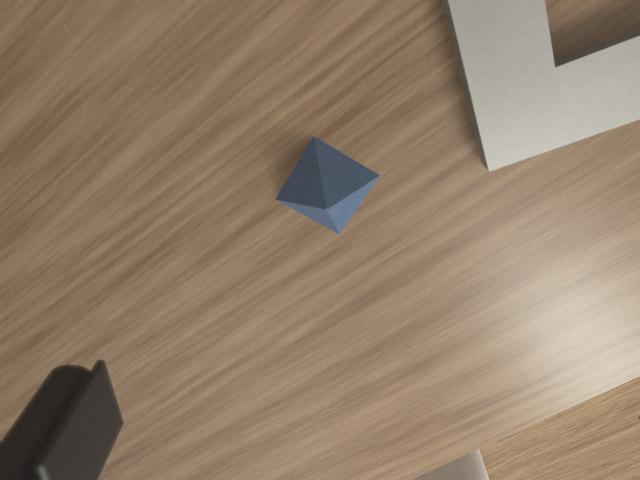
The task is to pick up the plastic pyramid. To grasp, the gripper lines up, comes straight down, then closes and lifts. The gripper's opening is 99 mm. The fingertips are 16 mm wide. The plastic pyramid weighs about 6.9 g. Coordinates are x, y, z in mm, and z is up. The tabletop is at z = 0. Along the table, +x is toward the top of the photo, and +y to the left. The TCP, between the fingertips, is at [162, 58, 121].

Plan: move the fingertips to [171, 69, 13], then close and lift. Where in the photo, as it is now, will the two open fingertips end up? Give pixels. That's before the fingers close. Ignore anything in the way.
[192, 162] and [455, 156]

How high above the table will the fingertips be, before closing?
13 mm

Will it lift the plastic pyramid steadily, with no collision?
No
